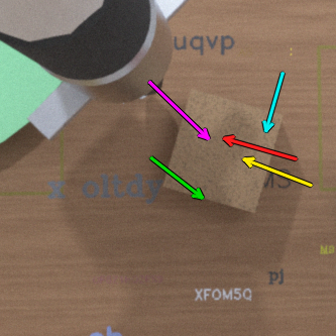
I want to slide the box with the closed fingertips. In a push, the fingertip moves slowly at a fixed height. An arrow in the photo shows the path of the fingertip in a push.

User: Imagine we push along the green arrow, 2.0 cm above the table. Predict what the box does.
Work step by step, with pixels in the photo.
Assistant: The push goes from [151, 158] to [202, 197].
In the photo, it goes mostly right.
The center of mass is at [224, 153].
The push's line passes below the center of mass.
Pushing right, below the center of mass, turns it counterclockwise.
Answer: It slides, and turns counterclockwise by about 40° (seen from above).
